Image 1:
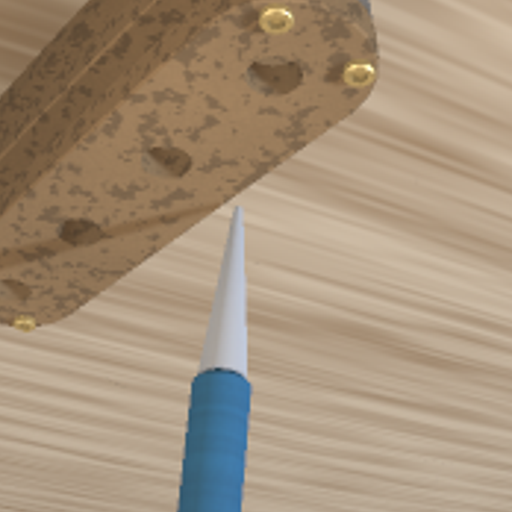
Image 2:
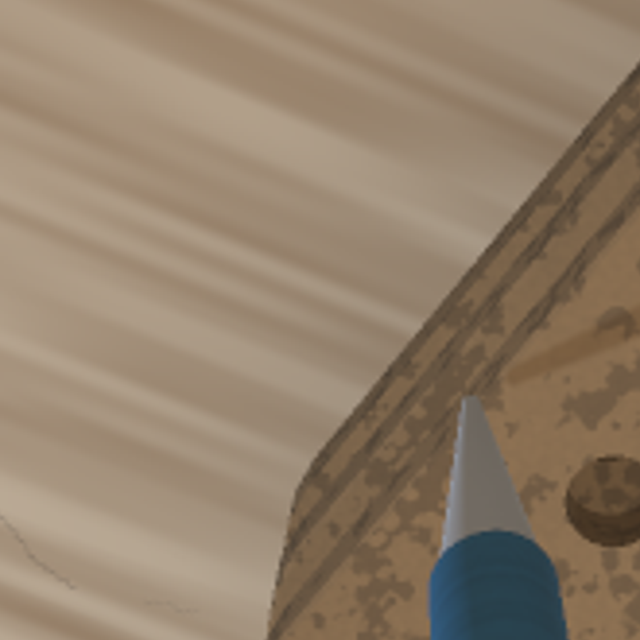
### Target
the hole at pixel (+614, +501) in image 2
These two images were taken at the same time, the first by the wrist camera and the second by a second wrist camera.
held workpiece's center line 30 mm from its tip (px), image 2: [494, 597]
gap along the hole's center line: 2 mm
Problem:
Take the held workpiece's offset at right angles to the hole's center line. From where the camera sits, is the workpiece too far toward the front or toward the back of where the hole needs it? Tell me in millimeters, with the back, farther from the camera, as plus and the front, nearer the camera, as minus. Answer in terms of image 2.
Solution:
-9 mm
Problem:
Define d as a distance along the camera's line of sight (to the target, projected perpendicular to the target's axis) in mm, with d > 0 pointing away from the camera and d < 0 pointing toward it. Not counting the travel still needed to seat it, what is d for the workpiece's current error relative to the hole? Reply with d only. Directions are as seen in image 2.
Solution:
-9
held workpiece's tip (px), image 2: [471, 404]
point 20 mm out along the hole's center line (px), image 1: [158, 281]
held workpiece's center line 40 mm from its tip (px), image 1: [214, 461]
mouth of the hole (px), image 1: [166, 162]
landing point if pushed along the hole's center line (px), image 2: [471, 395]
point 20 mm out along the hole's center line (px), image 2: [627, 632]
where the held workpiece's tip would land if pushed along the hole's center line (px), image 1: [238, 200]
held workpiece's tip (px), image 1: [238, 209]
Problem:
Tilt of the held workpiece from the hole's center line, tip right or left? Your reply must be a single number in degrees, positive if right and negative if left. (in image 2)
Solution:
-4
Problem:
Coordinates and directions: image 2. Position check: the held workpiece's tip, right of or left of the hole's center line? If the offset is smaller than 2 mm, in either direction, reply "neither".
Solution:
left
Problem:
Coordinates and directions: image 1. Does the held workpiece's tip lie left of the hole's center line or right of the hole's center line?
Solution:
right
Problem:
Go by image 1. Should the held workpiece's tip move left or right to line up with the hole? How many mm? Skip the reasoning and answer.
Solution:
left, 11 mm
